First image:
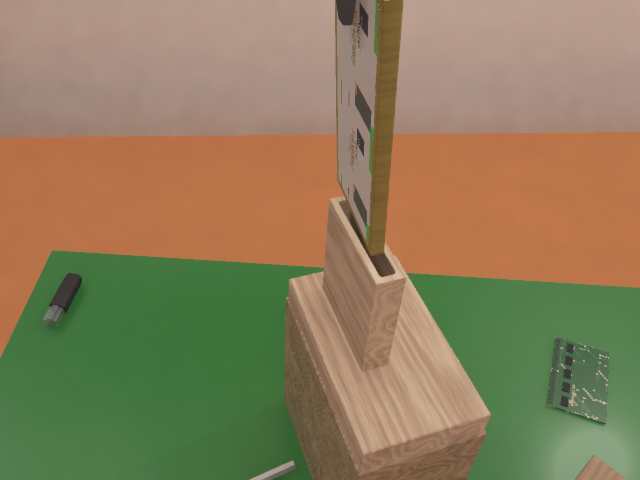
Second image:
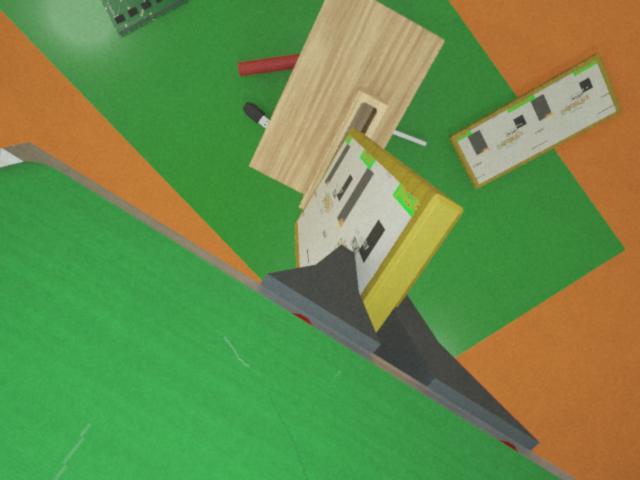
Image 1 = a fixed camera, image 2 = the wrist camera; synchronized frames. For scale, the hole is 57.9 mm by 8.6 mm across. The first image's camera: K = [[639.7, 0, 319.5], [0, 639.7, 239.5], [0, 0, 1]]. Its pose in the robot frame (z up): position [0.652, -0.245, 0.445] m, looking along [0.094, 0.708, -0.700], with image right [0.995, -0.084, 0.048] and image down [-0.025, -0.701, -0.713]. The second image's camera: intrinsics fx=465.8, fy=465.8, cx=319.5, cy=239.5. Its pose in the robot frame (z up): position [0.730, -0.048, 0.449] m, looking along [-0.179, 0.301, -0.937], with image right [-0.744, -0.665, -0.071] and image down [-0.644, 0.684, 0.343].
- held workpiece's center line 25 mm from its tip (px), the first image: (360, 181)
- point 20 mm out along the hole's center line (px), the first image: (369, 206)
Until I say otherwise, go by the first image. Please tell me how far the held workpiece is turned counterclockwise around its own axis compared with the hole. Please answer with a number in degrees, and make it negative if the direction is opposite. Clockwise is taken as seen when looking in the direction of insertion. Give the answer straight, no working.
-3
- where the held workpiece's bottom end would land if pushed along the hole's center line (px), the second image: (328, 179)
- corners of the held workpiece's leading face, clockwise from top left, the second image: (352, 129), (361, 135), (305, 228), (297, 223)
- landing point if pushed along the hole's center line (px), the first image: (358, 219)
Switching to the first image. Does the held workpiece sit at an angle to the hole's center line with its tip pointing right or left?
right
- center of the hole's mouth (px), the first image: (365, 235)
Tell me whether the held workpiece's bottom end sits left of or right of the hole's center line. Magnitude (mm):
left, 4.6 mm
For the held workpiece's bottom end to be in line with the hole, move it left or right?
right
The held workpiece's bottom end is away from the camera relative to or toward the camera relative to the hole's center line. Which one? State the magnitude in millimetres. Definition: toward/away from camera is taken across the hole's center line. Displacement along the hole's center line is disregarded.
away, 11.3 mm
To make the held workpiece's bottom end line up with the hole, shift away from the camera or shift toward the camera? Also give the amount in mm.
toward, 11.3 mm
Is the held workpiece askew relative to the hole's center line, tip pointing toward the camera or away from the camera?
away
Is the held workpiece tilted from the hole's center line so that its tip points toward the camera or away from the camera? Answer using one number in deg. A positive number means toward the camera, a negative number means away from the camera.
-7
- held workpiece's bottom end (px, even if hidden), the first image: (359, 215)
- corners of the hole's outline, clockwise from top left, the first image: (338, 201), (352, 198), (396, 273), (380, 277)
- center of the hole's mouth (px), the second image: (342, 159)
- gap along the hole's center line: 2.9 mm
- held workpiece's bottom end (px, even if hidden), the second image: (328, 180)
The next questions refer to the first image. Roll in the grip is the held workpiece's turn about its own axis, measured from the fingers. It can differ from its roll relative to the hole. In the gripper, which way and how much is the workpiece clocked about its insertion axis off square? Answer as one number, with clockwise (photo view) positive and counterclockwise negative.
-3°
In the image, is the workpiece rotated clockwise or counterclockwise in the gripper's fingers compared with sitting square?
counterclockwise
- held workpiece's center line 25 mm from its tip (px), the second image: (332, 192)
